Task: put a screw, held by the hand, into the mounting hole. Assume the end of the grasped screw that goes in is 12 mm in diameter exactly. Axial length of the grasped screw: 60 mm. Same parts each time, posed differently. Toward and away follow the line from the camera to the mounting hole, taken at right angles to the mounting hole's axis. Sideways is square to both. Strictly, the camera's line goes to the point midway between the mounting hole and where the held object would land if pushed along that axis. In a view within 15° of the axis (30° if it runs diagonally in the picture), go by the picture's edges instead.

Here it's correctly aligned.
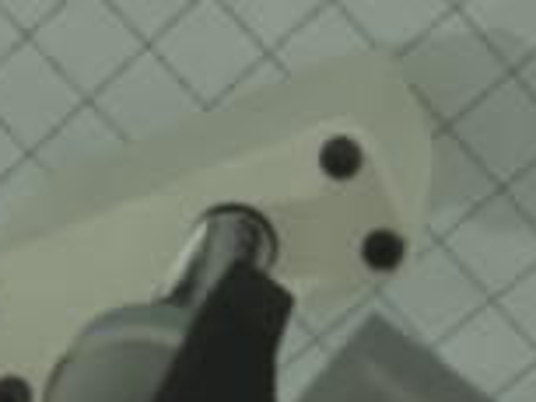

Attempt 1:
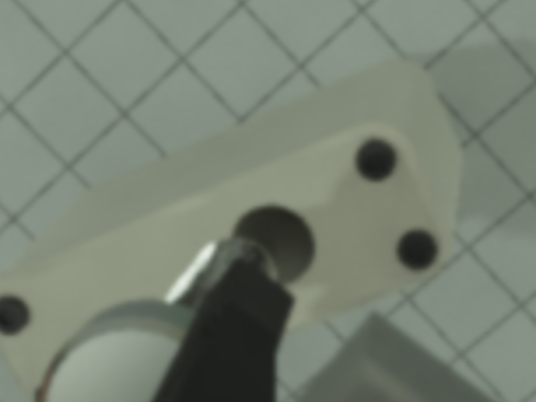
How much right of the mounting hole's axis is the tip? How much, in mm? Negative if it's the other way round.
-2.6
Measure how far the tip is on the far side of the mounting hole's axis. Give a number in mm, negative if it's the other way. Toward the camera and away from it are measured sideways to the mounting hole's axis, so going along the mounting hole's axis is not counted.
3.8
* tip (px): (238, 274)

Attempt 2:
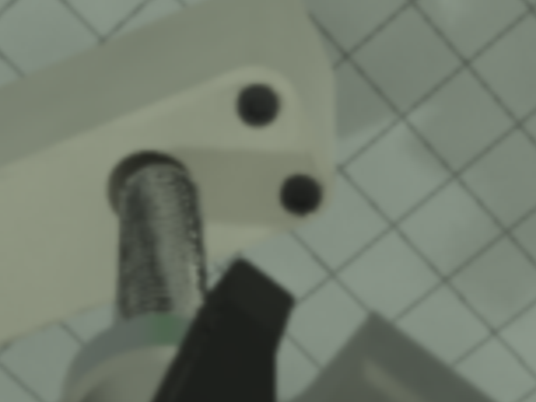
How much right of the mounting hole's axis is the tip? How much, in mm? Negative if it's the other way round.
1.8
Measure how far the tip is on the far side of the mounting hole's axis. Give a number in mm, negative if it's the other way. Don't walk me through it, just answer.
-1.5
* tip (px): (161, 200)
